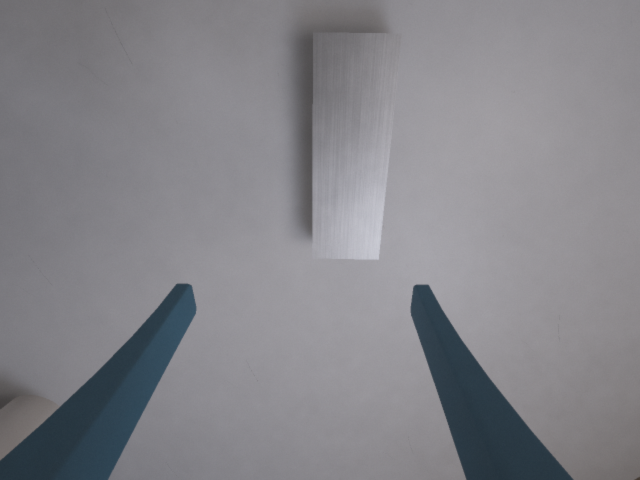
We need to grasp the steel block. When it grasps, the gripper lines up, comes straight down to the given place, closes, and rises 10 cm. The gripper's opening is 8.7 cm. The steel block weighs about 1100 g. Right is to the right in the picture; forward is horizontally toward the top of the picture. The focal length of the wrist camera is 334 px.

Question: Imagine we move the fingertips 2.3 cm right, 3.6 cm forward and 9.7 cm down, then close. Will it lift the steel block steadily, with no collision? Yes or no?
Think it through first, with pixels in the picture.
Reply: Open fingertips: [278, 156] and [420, 155]
Their height above the table: 1.2 cm
Way in: clear.
The fingers overlap it by 1.3 cm from their tips.
Width at the pads: 4.3 cm
Once gripped, the pads press on it head-on.
Weight: about 1100 g
Center of mass: [349, 157], 0.1 cm horizontally from the middle of where it's gripped
The pads can hold that.
Answer: Yes
